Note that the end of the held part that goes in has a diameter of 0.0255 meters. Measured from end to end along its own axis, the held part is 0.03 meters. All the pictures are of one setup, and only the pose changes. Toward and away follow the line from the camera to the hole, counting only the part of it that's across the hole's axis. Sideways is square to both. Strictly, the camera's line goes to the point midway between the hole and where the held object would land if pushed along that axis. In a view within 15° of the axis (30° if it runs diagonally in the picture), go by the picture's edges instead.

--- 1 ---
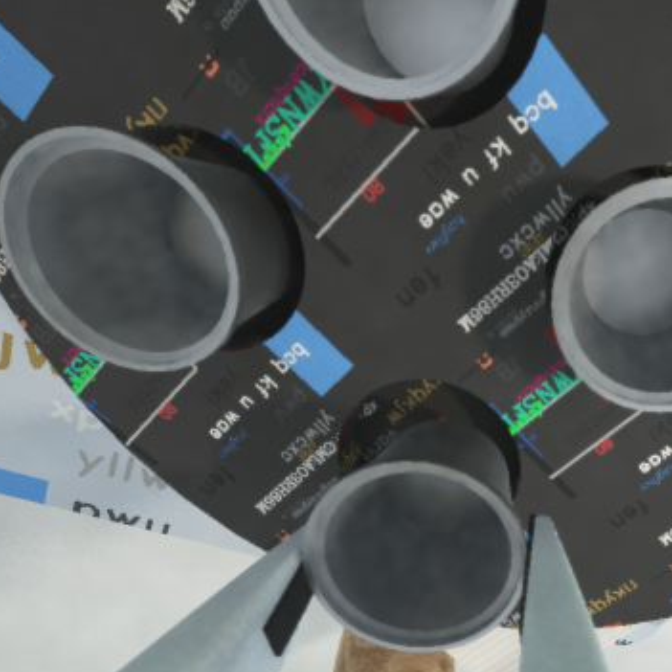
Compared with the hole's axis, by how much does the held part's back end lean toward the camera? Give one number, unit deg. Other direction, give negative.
5
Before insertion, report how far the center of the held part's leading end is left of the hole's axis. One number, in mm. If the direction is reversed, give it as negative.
-4.0
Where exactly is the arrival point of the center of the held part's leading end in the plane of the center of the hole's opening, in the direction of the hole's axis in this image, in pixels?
(447, 474)
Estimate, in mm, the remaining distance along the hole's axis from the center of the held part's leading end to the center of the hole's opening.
2.3 mm

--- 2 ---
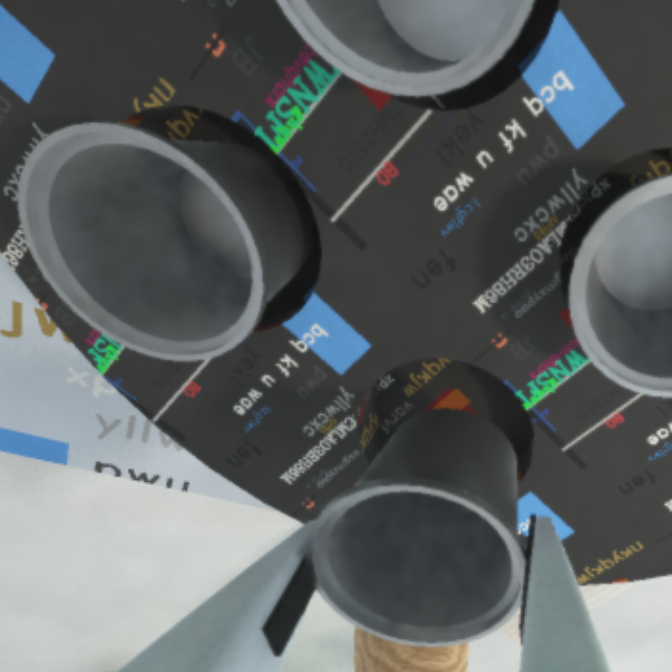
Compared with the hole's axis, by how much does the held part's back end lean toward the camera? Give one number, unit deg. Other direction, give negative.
0
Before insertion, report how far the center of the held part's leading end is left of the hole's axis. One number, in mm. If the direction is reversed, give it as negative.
-2.8
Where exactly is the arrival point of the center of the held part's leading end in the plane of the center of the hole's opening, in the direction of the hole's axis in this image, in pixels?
(460, 440)
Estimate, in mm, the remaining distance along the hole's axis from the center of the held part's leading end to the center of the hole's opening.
9.3 mm

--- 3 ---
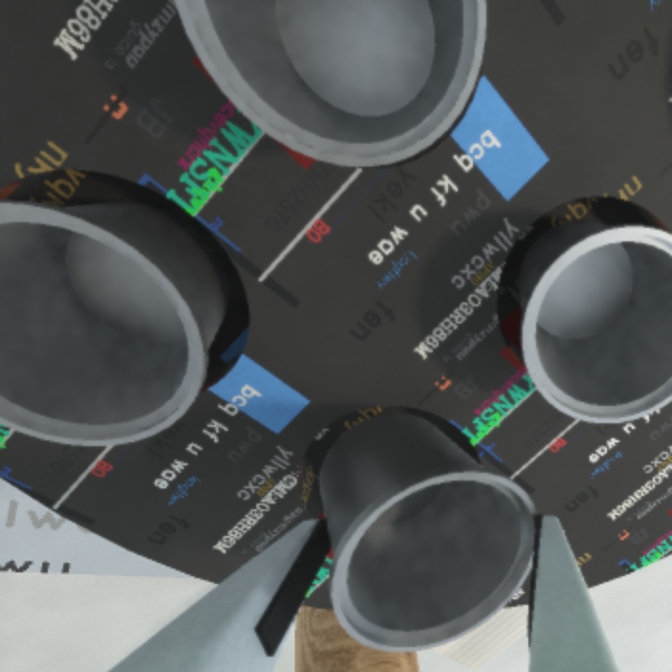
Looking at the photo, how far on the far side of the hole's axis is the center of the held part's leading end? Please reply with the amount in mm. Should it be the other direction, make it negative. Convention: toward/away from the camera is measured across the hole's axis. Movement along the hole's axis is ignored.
-7.5
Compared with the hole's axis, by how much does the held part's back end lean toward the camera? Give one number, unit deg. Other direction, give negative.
4
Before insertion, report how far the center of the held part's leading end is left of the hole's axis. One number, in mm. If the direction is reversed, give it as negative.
1.2
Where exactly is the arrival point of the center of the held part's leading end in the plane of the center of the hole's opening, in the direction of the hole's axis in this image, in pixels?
(390, 454)
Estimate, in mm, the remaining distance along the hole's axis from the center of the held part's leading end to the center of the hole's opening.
6.9 mm

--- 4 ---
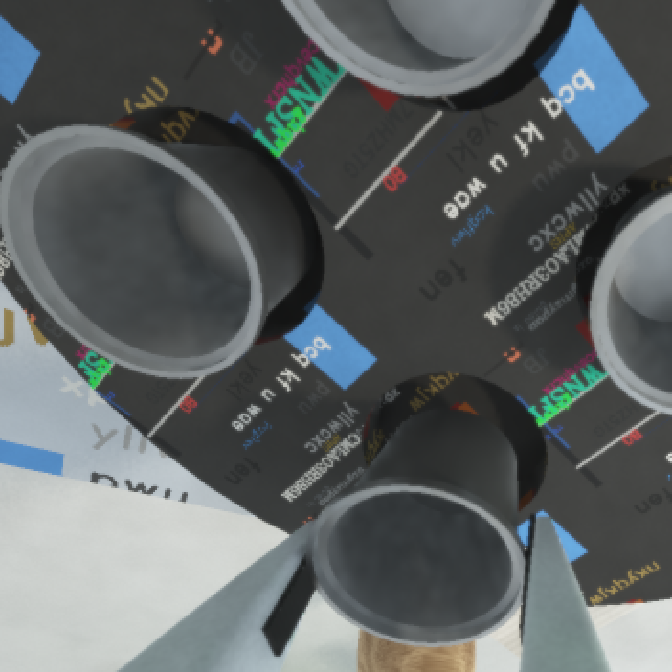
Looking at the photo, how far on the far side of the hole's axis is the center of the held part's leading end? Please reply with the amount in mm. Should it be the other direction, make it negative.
0.0
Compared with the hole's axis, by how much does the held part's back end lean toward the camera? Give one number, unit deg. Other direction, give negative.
0
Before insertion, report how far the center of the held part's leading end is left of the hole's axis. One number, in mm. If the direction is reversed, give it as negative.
0.0
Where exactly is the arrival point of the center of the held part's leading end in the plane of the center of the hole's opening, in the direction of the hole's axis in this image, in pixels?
(455, 456)
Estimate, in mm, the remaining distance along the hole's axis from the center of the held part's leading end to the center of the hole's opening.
2.8 mm

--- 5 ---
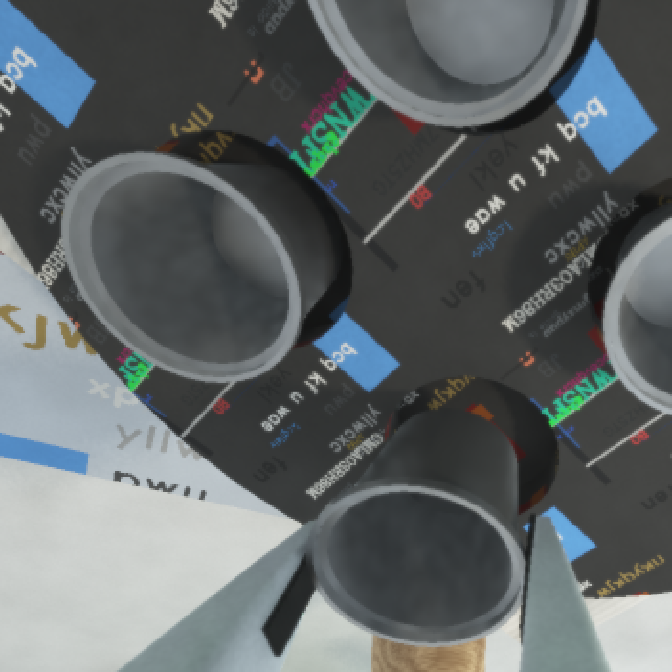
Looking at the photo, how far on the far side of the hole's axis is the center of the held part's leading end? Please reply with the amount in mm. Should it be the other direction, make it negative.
-2.5
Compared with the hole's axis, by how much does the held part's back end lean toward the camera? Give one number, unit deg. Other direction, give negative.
0
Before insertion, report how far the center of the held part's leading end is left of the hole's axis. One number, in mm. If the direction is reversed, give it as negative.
3.1
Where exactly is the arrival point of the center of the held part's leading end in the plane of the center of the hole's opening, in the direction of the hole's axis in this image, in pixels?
(460, 442)
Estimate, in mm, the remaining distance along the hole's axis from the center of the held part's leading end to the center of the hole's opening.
8.3 mm

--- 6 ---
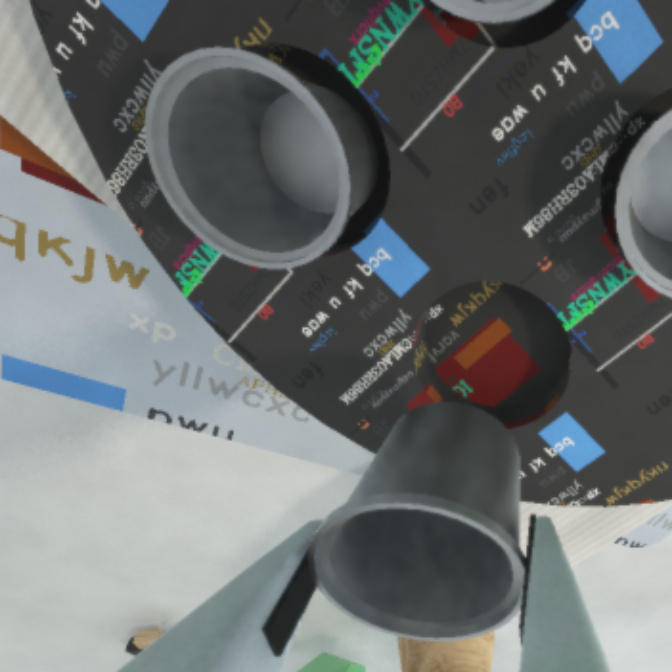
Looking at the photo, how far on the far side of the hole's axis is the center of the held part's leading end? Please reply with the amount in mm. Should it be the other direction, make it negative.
8.3
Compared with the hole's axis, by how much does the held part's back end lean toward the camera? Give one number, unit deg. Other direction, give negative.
-7
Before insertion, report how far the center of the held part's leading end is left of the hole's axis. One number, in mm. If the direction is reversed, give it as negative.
1.7
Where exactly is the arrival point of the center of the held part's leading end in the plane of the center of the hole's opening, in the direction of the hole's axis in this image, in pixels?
(476, 388)
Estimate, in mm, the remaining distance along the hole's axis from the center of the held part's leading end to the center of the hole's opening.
30.0 mm

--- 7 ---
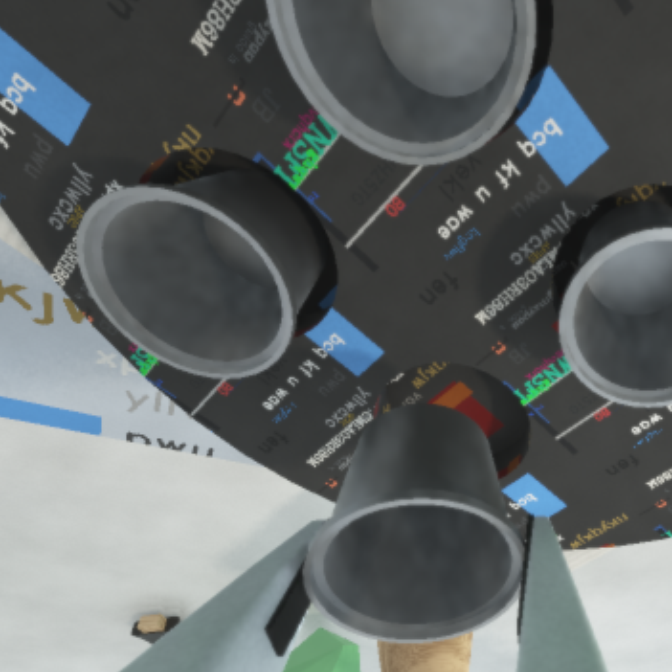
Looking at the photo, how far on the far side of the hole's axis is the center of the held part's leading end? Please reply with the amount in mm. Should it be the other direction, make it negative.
-9.7
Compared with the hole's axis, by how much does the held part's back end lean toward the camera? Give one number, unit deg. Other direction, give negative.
4
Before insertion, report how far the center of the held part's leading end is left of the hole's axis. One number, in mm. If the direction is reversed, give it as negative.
4.1
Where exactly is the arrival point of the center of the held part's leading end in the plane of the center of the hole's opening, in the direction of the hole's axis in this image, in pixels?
(445, 393)
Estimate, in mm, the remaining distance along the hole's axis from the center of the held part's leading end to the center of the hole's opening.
22.5 mm

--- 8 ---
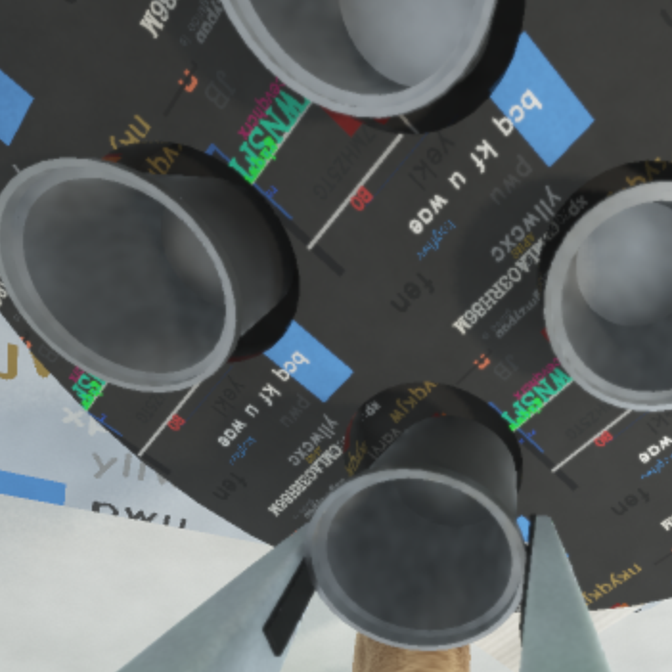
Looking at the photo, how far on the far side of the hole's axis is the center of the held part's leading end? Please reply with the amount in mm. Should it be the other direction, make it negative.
-2.5
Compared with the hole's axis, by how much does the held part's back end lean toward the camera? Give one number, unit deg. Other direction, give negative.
4
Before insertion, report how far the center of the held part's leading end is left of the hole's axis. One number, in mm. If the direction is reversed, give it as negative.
-4.2
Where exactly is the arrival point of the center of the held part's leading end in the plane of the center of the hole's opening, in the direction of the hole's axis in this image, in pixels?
(456, 462)
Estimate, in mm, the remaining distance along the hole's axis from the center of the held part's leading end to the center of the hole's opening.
4.8 mm
